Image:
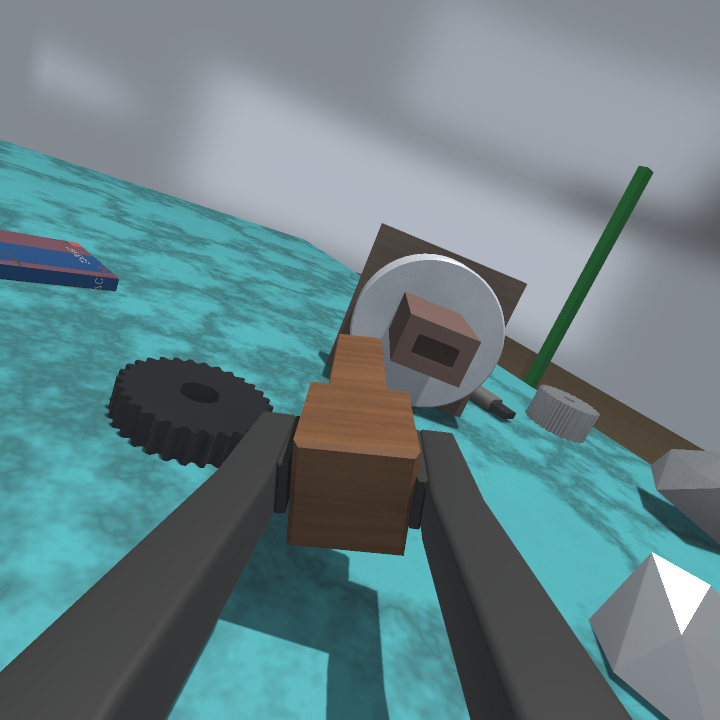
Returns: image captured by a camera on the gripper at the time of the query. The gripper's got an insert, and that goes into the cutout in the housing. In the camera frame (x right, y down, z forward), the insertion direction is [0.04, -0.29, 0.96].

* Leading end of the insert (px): (359, 345)
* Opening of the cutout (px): (435, 351)
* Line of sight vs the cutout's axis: 17°
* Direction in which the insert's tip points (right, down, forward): [0.01, -0.32, 0.95]
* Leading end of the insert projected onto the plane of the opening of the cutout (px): (359, 345)

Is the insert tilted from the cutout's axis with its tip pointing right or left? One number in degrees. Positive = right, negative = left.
-1

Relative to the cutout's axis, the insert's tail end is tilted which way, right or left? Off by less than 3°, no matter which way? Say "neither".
neither

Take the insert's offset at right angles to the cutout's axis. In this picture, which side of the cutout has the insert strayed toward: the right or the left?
It has strayed toward the left.

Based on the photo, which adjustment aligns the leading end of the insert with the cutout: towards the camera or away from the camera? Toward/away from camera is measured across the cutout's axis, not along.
Away

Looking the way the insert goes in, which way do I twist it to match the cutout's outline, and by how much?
Clockwise, 16°

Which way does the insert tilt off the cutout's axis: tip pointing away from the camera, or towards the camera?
Towards
